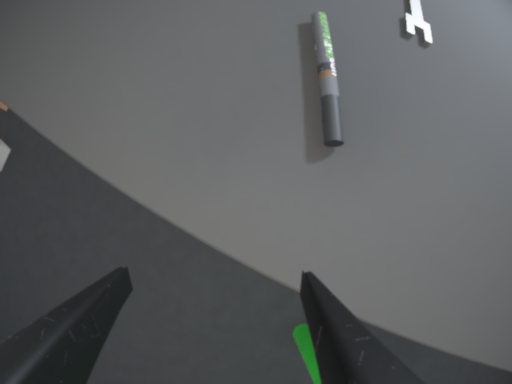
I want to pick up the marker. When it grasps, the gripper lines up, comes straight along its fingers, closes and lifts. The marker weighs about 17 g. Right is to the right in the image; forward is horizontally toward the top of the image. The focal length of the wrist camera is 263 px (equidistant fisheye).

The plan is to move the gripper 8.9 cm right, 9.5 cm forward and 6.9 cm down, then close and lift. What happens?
It's held firmly, and lifts cleanly.
